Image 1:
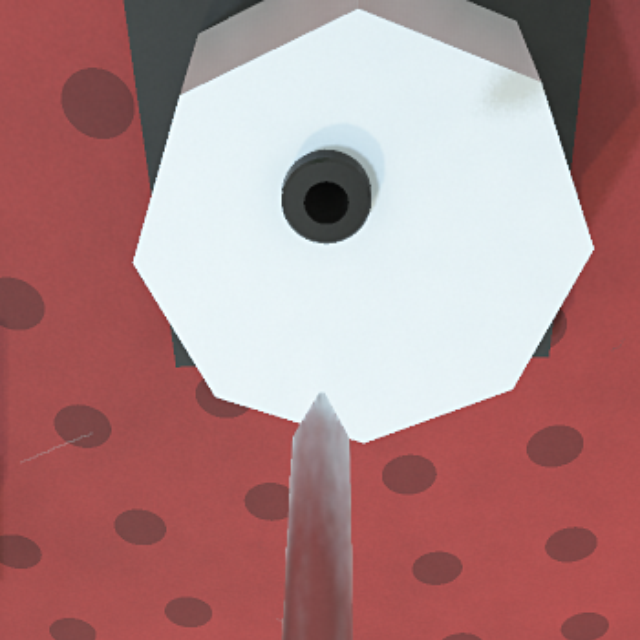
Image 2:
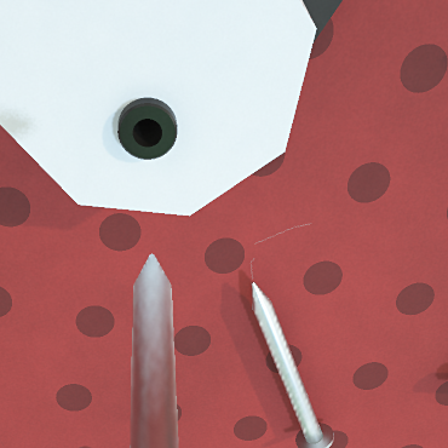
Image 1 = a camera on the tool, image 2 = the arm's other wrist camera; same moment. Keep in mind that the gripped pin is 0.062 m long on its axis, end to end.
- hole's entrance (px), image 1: [326, 203]
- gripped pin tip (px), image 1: [321, 395]
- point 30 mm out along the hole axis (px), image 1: [324, 323]
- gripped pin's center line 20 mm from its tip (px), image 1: [319, 526]
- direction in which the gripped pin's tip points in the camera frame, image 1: [0.02, -0.66, 0.75]
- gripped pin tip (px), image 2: [152, 256]
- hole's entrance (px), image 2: [147, 133]
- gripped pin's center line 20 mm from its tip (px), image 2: [153, 345]
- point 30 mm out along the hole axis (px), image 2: [147, 215]
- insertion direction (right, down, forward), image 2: [-0.01, -0.68, 0.74]
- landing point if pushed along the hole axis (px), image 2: [150, 129]
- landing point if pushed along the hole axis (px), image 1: [325, 209]
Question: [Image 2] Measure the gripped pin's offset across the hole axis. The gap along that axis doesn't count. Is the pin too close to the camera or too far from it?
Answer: Too close
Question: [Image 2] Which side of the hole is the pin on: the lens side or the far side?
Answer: the lens side
